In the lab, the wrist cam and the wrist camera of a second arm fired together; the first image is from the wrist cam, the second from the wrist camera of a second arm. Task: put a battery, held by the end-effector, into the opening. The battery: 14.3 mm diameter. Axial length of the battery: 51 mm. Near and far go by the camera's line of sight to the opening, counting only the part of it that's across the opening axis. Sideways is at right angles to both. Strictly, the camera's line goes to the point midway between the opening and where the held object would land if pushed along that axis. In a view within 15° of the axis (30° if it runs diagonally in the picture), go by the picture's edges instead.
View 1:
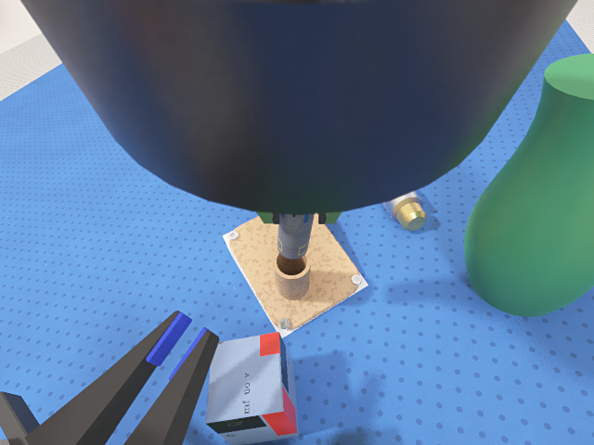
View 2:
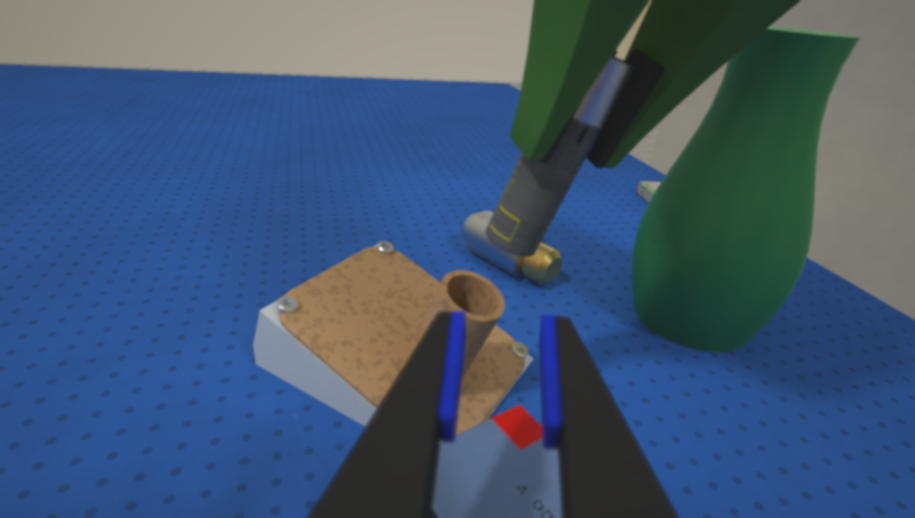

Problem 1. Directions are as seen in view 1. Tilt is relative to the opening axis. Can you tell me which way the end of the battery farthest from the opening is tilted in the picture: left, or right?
Right

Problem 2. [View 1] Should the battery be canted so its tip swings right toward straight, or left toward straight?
Right

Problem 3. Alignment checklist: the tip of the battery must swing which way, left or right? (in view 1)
right

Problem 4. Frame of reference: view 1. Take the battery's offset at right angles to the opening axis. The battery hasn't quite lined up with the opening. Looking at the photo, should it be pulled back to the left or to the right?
It should be pulled back to the left.

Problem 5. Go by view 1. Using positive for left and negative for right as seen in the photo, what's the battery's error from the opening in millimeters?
-0.7 mm

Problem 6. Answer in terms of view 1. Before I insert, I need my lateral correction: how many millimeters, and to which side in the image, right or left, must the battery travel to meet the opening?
0.7 mm, left

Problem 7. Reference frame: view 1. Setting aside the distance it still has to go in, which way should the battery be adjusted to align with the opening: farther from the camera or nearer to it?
Farther

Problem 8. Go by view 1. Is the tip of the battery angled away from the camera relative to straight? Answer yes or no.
no

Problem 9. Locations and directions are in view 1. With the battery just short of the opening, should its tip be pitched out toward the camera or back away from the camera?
Back away from the camera

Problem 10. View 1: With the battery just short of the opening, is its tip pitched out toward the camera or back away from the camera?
Out toward the camera
